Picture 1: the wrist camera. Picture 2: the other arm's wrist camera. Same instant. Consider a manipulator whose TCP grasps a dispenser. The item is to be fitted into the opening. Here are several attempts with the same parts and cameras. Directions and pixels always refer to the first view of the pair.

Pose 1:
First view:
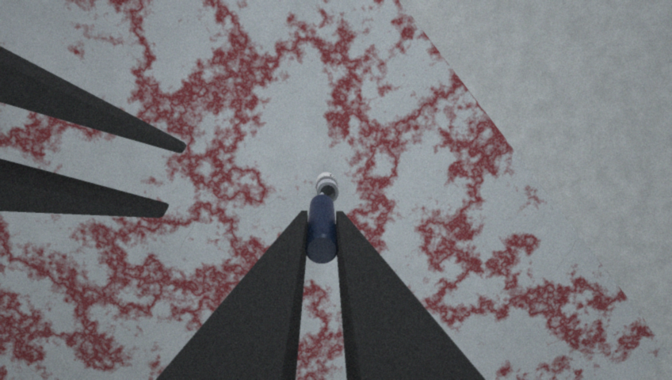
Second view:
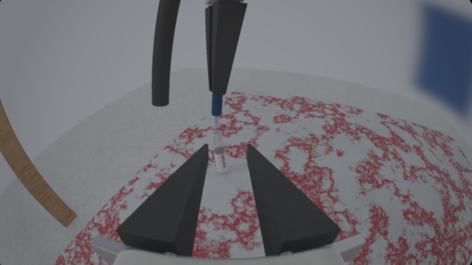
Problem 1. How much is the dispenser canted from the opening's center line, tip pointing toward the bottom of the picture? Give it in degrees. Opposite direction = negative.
-10
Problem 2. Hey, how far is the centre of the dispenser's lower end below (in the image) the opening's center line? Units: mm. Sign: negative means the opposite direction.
-1
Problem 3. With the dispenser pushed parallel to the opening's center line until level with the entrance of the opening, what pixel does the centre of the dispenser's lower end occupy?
(321, 191)

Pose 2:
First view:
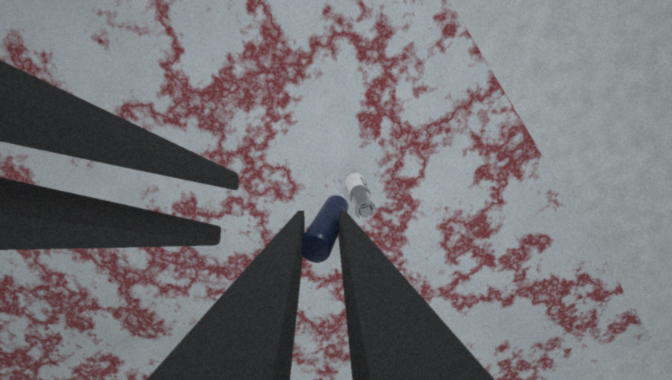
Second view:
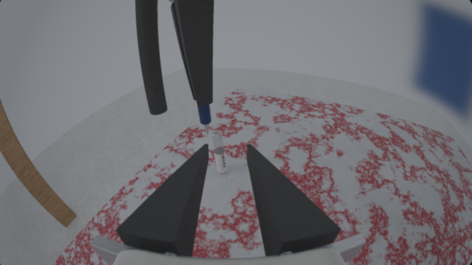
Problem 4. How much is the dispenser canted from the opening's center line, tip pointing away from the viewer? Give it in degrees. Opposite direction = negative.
4
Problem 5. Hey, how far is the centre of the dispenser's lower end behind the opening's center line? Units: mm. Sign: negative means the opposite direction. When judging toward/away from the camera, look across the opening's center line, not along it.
-20
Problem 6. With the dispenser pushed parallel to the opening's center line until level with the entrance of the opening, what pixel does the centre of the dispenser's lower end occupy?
(341, 188)

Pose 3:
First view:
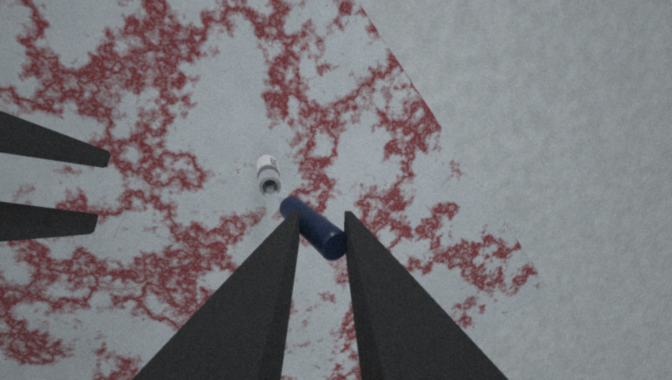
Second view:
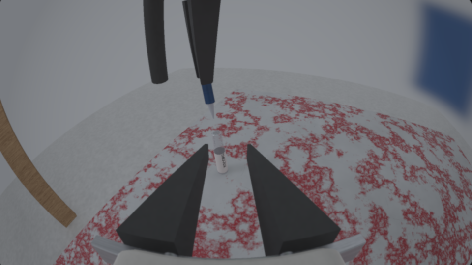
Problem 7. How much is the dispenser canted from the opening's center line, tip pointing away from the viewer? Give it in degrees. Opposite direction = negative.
-2
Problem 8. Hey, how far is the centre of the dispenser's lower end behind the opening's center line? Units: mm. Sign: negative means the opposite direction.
1
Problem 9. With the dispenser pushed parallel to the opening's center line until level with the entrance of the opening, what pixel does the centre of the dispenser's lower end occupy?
(276, 187)

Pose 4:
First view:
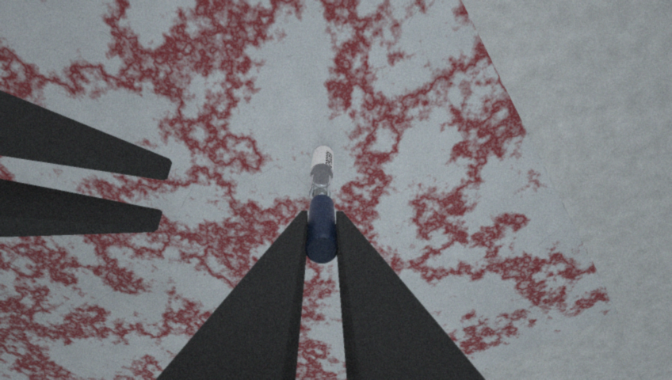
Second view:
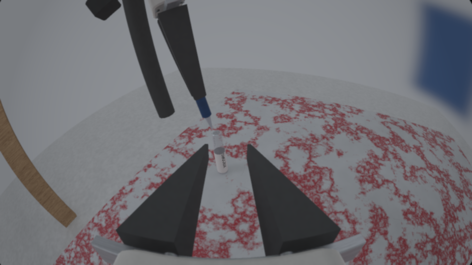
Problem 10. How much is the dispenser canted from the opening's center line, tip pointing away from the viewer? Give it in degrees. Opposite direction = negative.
10
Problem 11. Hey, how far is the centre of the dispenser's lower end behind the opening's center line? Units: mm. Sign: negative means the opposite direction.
-5
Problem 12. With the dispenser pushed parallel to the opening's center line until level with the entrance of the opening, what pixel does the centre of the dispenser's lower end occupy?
(322, 188)
